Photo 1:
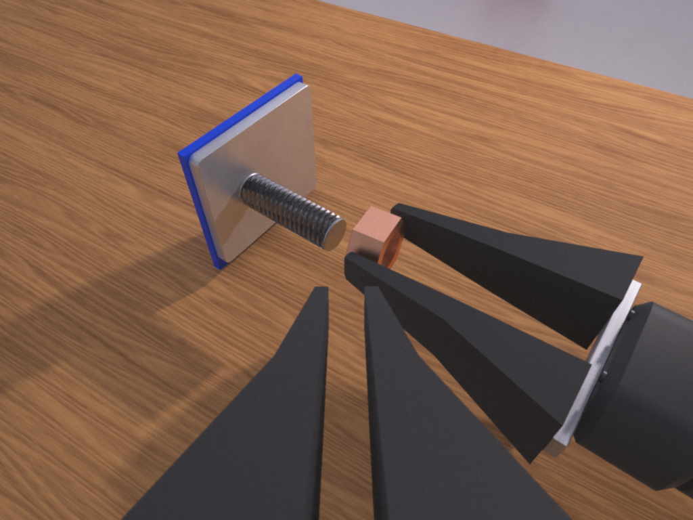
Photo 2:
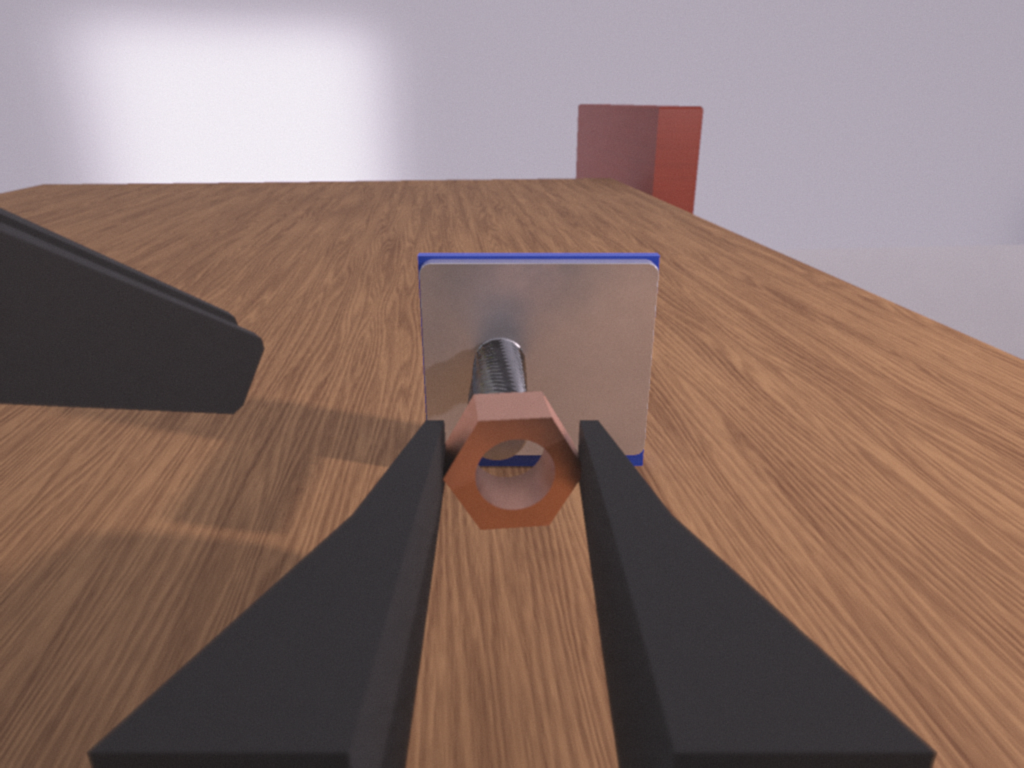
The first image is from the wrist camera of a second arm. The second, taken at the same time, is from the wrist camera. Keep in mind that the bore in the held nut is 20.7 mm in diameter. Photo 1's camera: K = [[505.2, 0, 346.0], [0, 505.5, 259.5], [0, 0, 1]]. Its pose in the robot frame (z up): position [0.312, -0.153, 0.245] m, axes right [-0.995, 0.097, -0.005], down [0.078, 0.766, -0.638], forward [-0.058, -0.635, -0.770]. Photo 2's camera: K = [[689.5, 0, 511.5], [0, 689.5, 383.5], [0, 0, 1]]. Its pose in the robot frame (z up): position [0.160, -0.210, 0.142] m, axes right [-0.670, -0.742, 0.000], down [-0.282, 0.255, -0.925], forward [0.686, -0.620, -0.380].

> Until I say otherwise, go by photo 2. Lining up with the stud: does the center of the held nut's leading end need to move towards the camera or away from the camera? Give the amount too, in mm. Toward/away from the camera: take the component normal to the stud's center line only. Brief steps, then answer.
Photo 2: leading end at (508, 445), stud at (496, 432)
Photo 1: leading end at (361, 239), stud at (336, 235)
Let g be the gap along the axis, d the offset away from photo 2's camera, and s the offset to the right in photo 2
s ≈ 3.4 mm
In photo 2 it looks 3.3 mm out along the axis: 0.45 g + 0.9 d - 0.02 s = 3.3
In photo 1 it looks 12.1 mm out along the axis: 0.91 g + 0.33 d + 0.26 s = 12.1
Solving: g = 13.4 mm, d = -3.0 mm
Answer: away, 3.0 mm
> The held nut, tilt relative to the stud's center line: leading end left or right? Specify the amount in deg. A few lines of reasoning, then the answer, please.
Leading end at (508, 445)
10 mm back along its center line: (512, 462)
If it were straight, that would be at (507, 462)
The difference has a component of 4.3 px right
At about 3.74 px/mm, that's 4.3 / 3.74 = 1.1 mm
Its rear end leans asin(1.1 / 10) = 6° that way, so its leading end points left
Answer: left, 6 degrees
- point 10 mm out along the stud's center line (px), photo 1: (351, 243)
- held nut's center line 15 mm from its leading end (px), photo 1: (387, 250)
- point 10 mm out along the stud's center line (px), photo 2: (495, 448)
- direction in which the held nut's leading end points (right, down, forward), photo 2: [-0.12, -0.38, 0.92]
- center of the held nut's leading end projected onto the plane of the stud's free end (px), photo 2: (508, 424)
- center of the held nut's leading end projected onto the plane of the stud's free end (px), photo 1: (340, 227)
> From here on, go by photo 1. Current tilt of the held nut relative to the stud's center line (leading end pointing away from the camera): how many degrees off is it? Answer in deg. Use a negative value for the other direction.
-4
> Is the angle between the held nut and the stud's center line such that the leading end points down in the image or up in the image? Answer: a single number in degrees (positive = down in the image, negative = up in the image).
5
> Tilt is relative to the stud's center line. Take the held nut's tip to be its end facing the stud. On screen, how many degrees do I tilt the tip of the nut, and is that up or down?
5°, up
